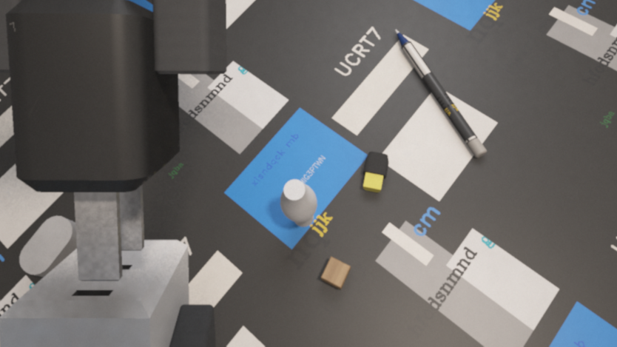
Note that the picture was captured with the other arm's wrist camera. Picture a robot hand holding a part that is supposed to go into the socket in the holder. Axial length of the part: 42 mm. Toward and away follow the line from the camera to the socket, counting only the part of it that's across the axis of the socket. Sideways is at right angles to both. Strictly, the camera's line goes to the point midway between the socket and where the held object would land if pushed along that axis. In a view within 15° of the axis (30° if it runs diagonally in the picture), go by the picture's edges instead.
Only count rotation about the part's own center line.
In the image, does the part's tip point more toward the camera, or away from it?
Away

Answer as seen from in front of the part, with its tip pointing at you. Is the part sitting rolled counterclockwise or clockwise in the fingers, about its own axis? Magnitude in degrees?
6 degrees clockwise
